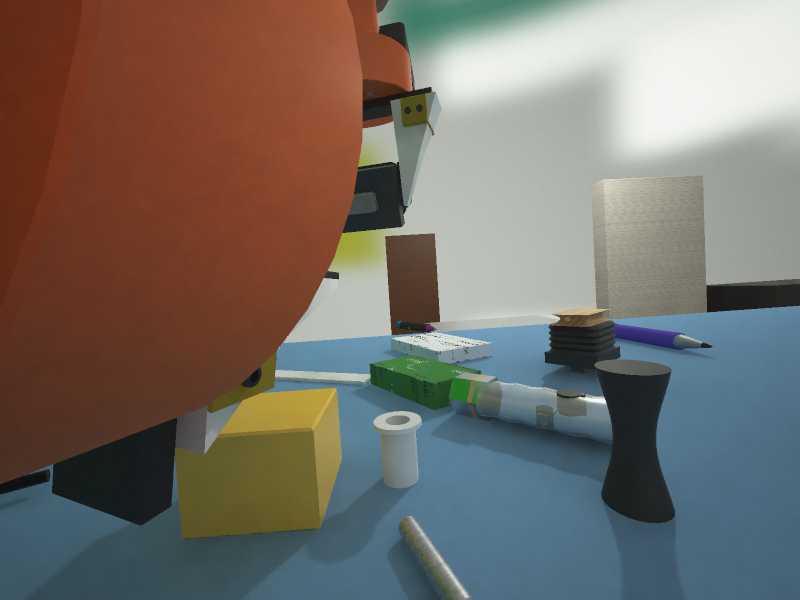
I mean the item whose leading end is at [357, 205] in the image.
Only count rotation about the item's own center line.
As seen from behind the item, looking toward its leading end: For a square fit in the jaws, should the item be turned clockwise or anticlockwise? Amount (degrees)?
0°
